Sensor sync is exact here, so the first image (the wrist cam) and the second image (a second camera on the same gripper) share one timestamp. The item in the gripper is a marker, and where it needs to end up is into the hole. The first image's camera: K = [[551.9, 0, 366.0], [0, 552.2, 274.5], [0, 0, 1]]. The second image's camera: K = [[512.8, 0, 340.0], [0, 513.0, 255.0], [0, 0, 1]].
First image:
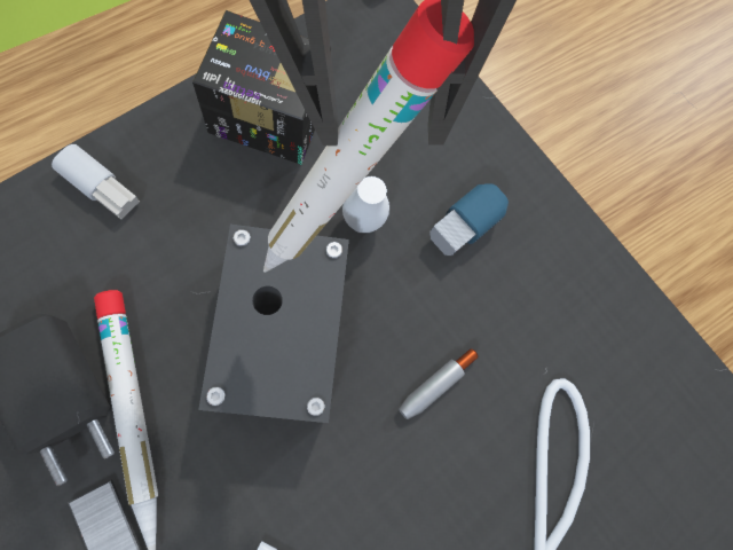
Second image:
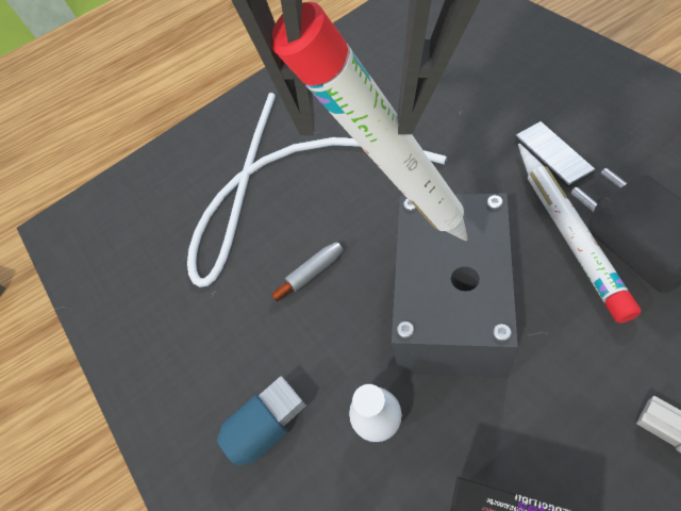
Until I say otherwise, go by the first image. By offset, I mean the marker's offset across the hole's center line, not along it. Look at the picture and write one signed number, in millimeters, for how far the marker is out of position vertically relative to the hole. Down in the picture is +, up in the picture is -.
-2.9 mm
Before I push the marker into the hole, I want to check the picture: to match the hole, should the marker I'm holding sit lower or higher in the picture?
lower
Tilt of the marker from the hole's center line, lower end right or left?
left
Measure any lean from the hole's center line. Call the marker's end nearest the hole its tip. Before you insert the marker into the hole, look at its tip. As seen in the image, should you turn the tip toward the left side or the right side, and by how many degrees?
The right side, 18 degrees
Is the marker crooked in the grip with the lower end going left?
yes
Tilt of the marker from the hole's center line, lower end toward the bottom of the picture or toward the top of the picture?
down
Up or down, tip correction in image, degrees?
Up 9°
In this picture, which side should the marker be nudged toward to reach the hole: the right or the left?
It should be nudged toward the left.
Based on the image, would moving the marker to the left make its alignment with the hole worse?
No
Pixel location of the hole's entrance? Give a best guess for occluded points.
x=267, y=300
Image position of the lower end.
x=265, y=270
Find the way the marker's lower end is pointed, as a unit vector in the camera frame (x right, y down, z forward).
[-0.43, 0.36, 0.83]
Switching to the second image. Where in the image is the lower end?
x=466, y=239
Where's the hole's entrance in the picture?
x=465, y=278
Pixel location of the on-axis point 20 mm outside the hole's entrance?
x=466, y=254
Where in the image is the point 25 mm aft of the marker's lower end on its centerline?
x=444, y=211
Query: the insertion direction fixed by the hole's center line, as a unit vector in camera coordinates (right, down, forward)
[0.18, 0.51, 0.84]
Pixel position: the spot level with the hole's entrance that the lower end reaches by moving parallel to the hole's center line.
x=463, y=285
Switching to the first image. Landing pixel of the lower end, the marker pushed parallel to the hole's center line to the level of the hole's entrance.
x=269, y=293
